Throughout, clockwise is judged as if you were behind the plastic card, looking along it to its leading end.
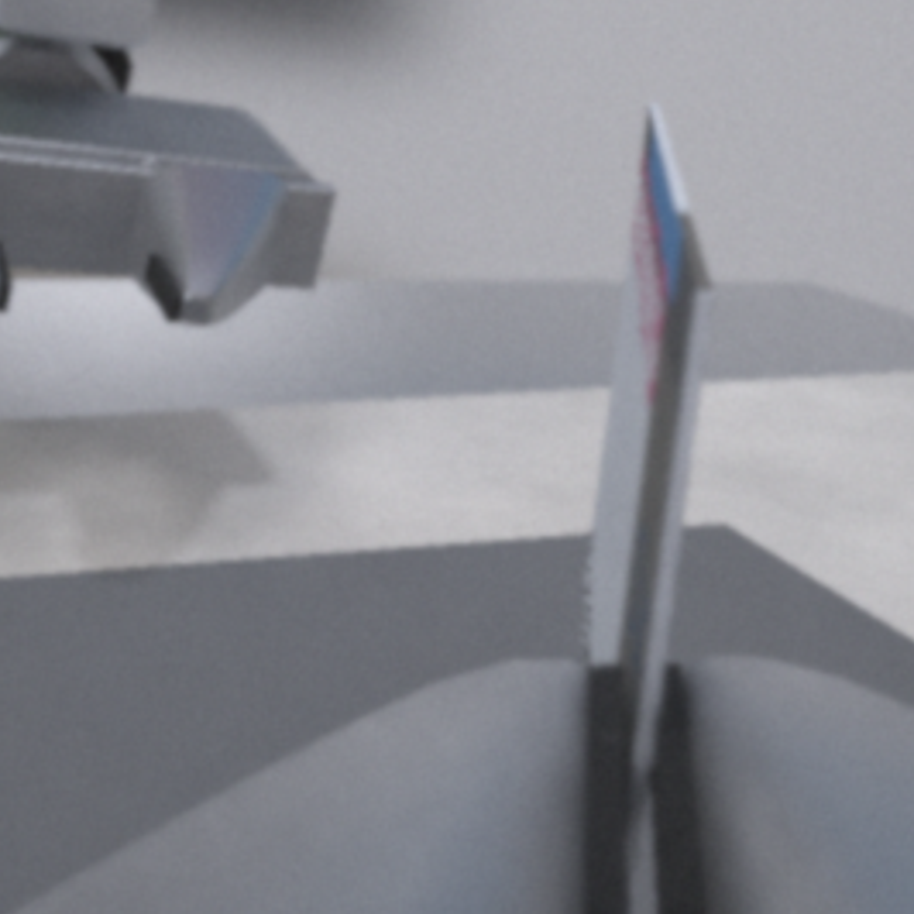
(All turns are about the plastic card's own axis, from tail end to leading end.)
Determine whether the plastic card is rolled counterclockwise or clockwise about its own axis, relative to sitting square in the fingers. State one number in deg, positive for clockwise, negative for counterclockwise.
8
